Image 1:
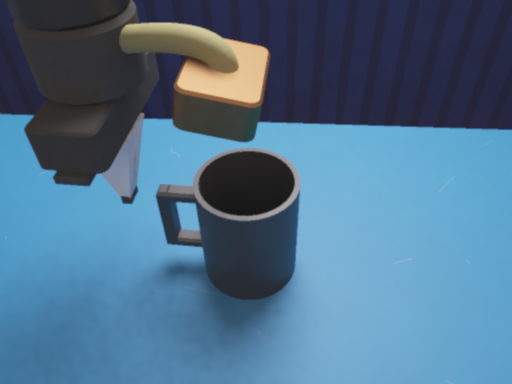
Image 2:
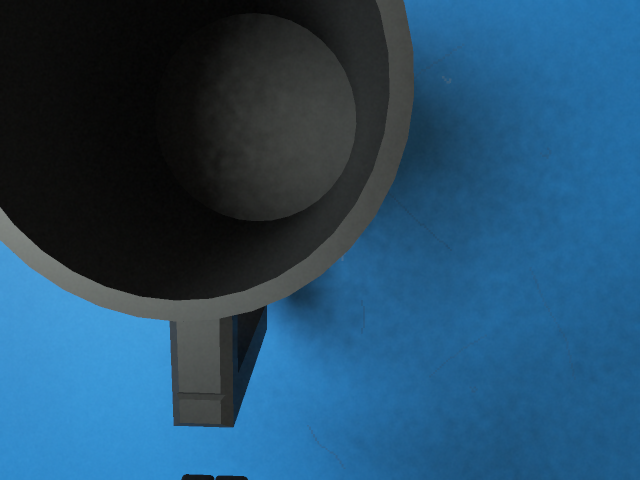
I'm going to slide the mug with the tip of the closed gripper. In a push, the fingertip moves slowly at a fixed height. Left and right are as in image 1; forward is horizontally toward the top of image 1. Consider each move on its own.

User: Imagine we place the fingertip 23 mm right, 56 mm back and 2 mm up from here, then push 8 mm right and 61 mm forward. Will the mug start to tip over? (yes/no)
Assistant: no

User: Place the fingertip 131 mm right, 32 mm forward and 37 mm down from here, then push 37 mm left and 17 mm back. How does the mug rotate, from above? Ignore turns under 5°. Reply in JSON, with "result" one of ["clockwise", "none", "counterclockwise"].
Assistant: {"result": "counterclockwise"}

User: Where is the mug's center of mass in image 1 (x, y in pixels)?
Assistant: (240, 229)

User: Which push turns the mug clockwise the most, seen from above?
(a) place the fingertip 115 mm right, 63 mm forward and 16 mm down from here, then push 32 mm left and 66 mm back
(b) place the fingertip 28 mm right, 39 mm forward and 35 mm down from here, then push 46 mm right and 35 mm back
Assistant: (b)
